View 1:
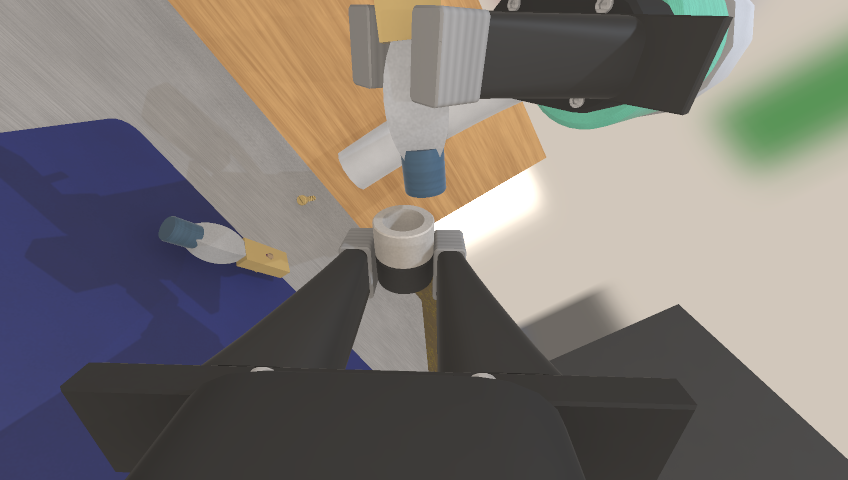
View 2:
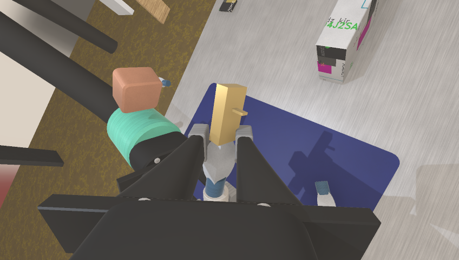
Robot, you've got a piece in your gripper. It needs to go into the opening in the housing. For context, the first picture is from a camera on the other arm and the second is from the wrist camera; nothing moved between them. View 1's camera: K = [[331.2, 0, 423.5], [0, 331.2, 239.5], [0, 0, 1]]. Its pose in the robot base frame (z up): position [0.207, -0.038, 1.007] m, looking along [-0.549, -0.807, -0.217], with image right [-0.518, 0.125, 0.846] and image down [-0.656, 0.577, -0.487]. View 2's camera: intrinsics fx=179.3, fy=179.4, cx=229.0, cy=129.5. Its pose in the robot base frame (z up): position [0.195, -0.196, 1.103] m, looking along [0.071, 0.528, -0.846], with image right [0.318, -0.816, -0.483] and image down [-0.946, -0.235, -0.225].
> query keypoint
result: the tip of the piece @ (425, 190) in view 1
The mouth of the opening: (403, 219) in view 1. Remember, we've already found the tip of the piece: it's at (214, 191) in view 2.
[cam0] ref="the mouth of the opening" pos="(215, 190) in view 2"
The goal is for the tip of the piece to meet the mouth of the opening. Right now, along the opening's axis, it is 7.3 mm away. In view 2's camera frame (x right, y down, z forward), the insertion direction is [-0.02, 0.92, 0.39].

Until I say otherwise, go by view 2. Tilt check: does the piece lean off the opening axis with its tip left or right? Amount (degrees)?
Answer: left, 9°

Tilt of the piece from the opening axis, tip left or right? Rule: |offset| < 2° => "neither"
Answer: left

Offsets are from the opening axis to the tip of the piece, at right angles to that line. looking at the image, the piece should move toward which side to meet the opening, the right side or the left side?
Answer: the right side

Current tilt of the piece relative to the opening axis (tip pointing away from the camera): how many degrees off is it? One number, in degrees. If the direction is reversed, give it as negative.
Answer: 1

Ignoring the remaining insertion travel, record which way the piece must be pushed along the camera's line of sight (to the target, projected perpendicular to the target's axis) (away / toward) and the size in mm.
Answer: Away, 8.8 mm
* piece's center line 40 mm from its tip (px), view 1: (412, 43)
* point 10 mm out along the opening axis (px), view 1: (402, 191)
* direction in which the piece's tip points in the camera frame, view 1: [0.09, 0.88, 0.48]
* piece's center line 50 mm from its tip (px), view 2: (225, 126)
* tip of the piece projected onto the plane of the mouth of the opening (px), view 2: (214, 199)
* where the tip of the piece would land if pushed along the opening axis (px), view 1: (425, 210)
